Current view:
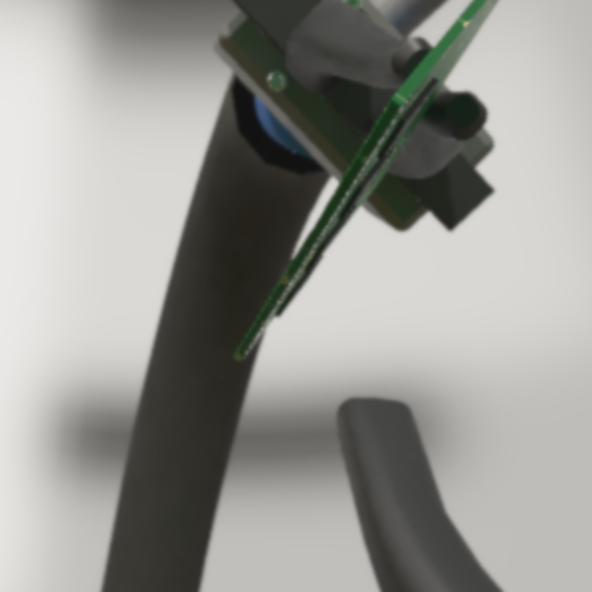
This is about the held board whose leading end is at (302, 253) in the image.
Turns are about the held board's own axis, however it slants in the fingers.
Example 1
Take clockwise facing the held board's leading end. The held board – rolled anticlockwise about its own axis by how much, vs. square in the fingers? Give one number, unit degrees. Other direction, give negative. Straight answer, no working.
17

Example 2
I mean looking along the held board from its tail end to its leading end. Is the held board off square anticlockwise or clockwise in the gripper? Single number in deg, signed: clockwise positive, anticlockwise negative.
17

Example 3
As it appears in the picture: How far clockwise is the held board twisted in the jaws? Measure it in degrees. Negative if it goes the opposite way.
-17

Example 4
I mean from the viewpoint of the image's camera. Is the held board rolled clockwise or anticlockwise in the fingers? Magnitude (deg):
anticlockwise, 17 degrees
